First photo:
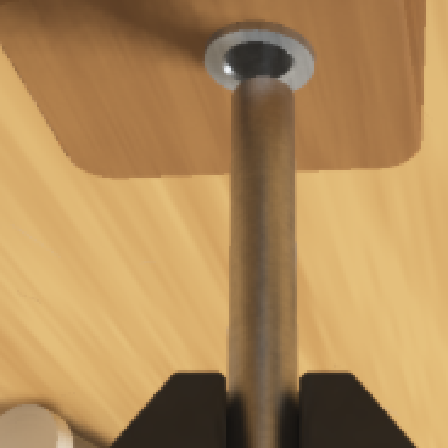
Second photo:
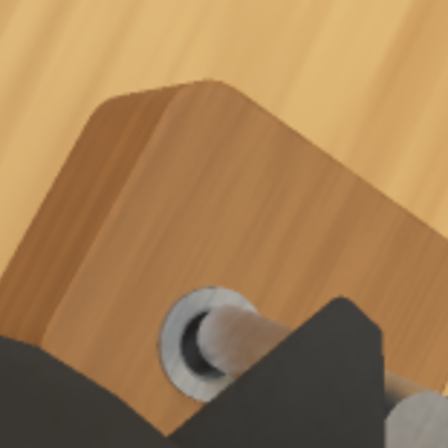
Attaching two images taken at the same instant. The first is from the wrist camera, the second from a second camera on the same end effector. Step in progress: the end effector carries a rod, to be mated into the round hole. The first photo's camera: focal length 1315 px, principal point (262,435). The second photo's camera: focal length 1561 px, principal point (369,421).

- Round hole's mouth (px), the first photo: (259,64)
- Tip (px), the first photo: (262,98)
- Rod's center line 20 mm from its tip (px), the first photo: (262,243)
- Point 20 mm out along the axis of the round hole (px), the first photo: (246,221)
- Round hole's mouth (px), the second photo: (214,345)
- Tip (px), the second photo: (229,337)
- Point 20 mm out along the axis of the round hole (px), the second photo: (298,360)
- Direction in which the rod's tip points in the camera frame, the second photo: [-0.36, -0.19, 0.91]
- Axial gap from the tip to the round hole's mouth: 4 mm
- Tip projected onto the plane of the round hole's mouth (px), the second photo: (214,334)
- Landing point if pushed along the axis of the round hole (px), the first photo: (265,69)
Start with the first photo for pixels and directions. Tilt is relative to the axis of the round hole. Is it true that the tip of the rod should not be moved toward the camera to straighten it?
No
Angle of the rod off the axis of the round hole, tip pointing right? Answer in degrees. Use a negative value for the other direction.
-3
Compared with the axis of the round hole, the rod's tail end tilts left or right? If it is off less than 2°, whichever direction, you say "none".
Right
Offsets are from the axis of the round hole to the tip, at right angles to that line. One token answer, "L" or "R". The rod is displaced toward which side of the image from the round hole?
R
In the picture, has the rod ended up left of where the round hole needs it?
No
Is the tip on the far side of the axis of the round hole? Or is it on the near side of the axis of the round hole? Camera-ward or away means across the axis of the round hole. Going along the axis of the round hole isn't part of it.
Far side
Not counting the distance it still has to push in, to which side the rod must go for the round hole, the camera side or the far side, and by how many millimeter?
To the camera side, 1 mm.
